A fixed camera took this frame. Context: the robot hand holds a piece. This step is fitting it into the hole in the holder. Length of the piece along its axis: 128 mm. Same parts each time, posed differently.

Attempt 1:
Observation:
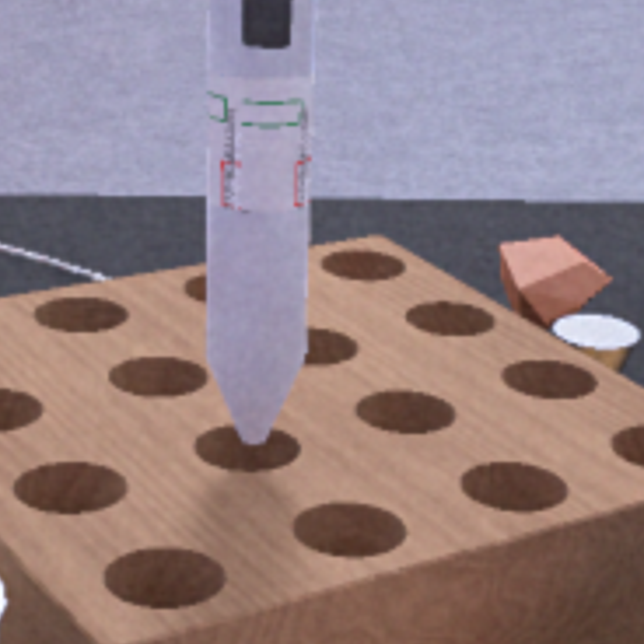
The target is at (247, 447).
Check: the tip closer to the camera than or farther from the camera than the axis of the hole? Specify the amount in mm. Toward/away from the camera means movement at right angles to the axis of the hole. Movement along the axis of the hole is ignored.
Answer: Closer, 5.1 mm
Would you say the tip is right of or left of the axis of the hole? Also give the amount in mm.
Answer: Right, 1.6 mm
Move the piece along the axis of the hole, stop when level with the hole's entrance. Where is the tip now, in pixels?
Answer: (253, 456)
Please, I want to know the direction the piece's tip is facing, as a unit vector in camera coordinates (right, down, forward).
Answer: [-0.05, 0.93, 0.37]
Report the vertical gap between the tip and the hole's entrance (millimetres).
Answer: 4.8 mm

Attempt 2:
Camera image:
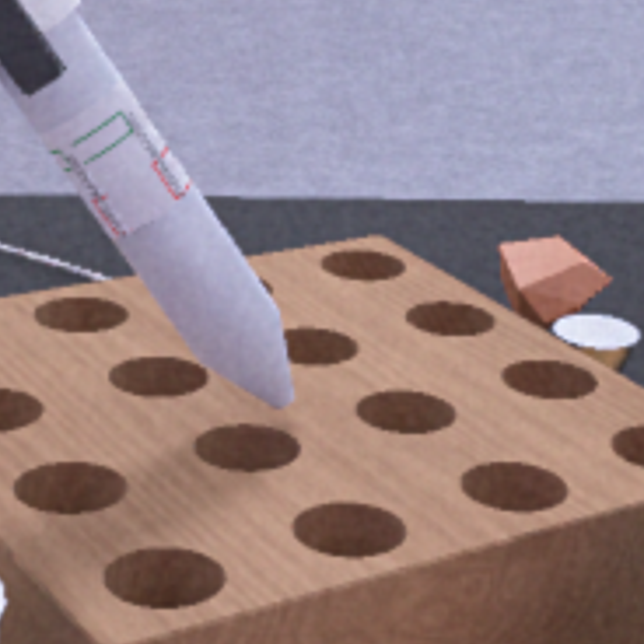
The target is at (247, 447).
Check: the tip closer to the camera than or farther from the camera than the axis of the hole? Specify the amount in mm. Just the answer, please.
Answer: Farther, 17.6 mm
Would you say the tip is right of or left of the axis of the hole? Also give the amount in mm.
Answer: Right, 9.6 mm
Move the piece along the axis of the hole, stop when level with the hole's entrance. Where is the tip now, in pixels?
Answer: (284, 419)
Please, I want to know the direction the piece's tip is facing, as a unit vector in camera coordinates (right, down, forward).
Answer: [0.51, 0.77, 0.39]
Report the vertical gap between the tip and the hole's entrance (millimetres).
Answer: 5.3 mm

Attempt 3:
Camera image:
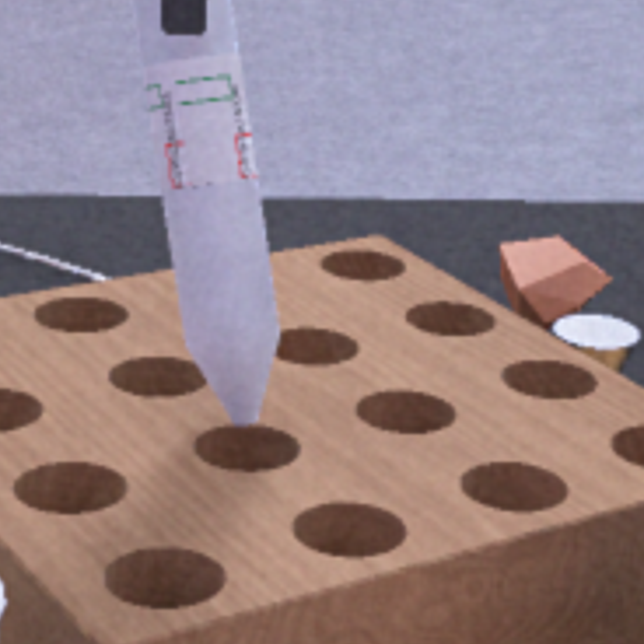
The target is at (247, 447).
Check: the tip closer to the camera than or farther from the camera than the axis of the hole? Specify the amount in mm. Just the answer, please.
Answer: Farther, 12.2 mm
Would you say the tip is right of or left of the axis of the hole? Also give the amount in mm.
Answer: Left, 0.5 mm
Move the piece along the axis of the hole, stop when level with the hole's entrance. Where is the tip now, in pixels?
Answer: (245, 427)
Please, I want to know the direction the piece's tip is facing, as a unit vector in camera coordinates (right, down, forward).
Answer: [0.13, 0.98, 0.17]
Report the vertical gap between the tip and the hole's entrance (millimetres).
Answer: 1.2 mm

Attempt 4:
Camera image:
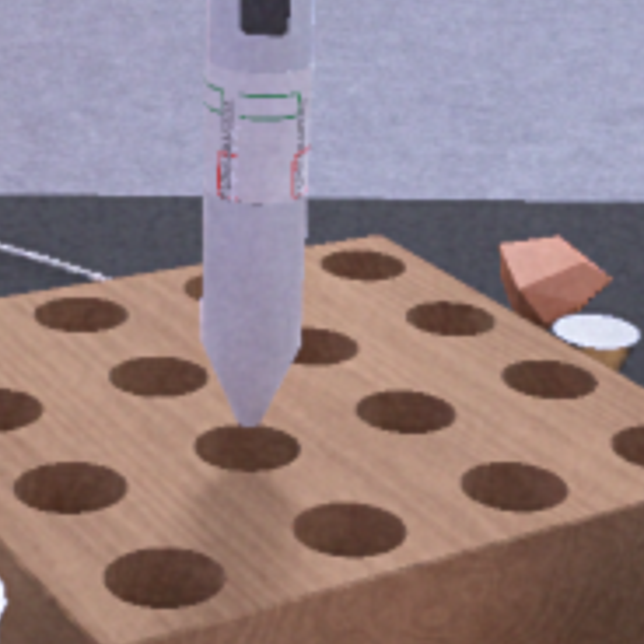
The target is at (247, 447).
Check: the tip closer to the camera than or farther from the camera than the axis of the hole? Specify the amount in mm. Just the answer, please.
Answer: 0.0 mm
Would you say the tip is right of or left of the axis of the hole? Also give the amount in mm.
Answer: Right, 0.3 mm
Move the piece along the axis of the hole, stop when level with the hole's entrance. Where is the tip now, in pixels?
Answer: (248, 447)
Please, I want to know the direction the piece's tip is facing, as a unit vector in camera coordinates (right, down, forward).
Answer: [-0.07, 0.90, 0.44]
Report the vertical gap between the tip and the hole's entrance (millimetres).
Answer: 7.5 mm

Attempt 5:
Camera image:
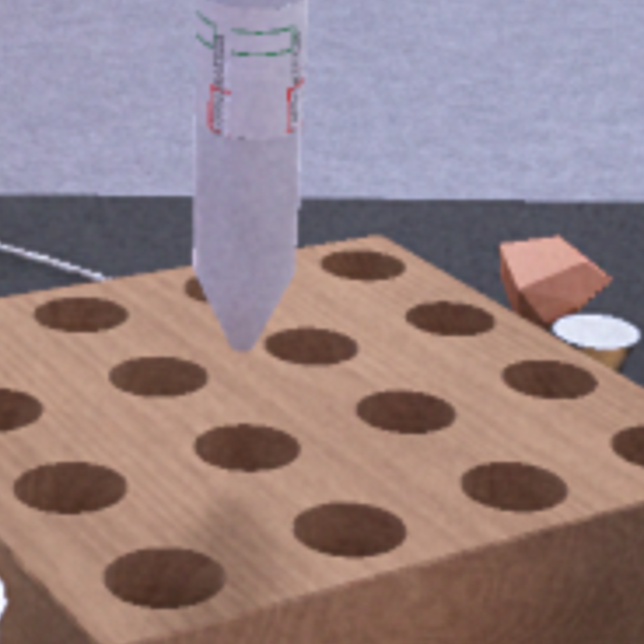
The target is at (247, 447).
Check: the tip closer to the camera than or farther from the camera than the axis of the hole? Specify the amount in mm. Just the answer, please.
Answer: Closer, 0.1 mm
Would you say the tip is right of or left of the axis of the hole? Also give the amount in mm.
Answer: Left, 2.1 mm
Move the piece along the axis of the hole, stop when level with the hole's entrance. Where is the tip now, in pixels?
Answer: (239, 447)
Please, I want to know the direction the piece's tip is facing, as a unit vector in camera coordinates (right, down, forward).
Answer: [-0.08, 0.81, 0.57]
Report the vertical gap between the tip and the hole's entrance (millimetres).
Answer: 29.1 mm

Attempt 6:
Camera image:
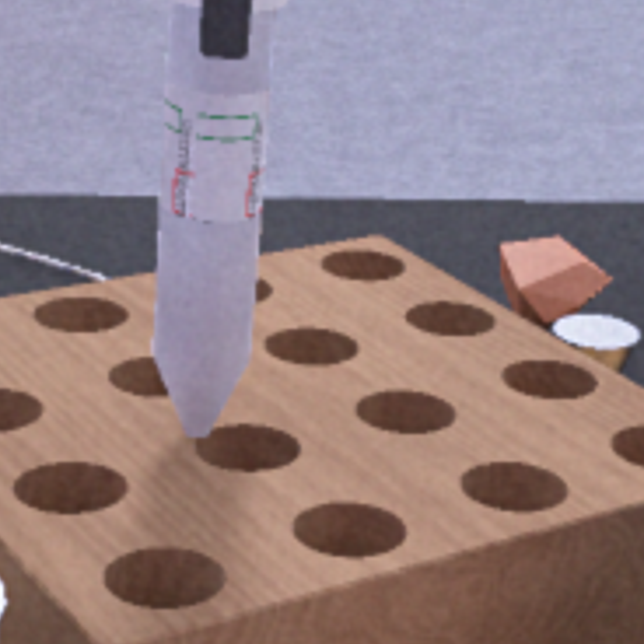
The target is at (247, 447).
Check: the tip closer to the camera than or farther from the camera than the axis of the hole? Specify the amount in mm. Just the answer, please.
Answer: Farther, 7.1 mm
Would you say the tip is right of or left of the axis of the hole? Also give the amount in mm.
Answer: Left, 13.2 mm
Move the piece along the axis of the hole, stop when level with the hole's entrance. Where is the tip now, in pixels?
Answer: (196, 434)
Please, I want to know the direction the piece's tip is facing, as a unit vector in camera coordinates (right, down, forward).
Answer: [-0.11, 0.89, 0.45]
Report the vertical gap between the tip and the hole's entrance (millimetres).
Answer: 0.4 mm

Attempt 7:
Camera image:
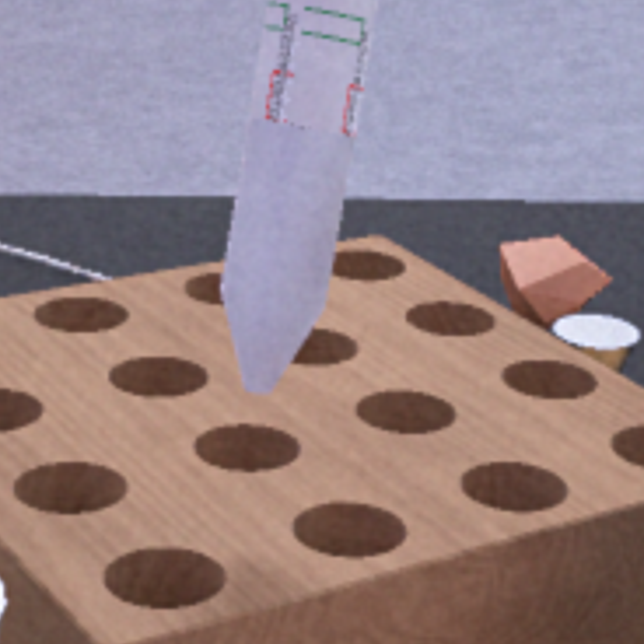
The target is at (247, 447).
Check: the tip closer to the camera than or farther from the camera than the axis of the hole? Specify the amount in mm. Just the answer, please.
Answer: Closer, 30.9 mm
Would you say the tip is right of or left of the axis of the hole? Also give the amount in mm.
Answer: Right, 2.1 mm
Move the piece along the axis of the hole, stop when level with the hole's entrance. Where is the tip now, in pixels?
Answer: (253, 502)
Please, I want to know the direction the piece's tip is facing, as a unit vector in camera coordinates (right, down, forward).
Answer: [-0.18, 0.97, 0.15]
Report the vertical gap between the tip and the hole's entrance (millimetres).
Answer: 30.3 mm
